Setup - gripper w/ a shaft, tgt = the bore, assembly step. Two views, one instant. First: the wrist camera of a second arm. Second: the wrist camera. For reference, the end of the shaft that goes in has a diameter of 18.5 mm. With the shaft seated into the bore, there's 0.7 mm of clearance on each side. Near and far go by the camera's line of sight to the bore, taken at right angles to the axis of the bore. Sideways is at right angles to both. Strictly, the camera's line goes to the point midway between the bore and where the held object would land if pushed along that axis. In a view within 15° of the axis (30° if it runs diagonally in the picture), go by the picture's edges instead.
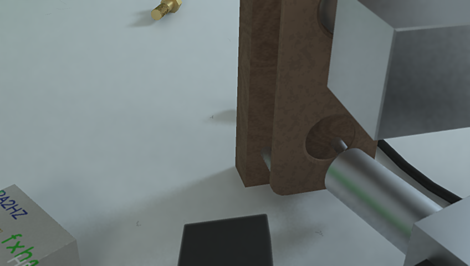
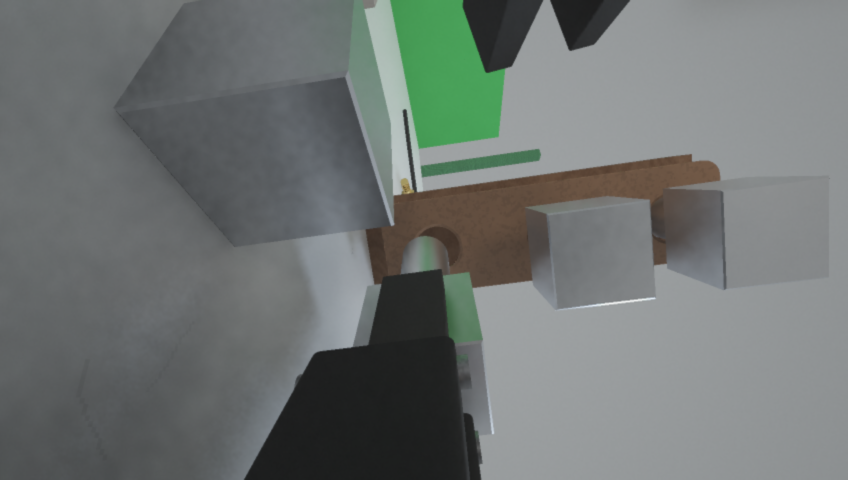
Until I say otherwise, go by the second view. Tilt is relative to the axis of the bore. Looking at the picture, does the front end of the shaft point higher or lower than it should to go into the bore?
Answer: higher
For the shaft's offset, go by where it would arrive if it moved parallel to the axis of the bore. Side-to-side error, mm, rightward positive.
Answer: -4.9 mm
